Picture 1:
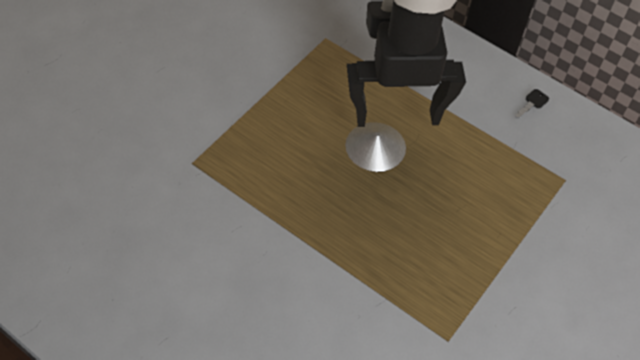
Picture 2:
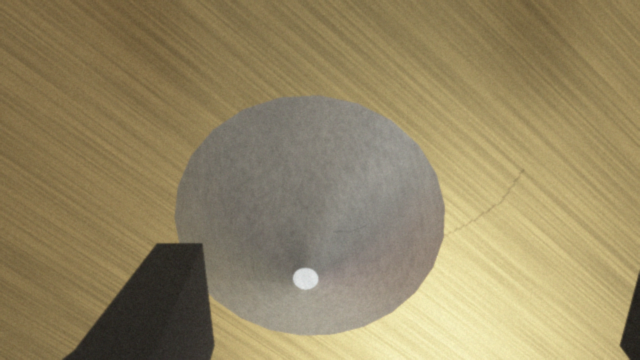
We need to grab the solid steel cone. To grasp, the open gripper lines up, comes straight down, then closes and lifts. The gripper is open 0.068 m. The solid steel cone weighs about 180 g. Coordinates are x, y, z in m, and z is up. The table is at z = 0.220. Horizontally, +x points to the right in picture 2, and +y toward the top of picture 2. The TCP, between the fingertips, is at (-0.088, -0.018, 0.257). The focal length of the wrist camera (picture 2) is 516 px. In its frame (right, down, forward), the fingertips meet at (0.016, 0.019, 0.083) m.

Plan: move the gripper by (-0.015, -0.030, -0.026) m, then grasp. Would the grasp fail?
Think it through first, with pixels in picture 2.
Open fingertips: (182, 335) and (475, 335)
Their height above the table: 0.011 m
Way in: clear.
The fingers overlap it by 0.003 m from their tips.
They meet a corner or a slope.
That's too steep for friction to hold.
Answer: Yes

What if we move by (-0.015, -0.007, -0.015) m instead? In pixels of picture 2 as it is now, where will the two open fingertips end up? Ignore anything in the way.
(153, 279) and (505, 278)
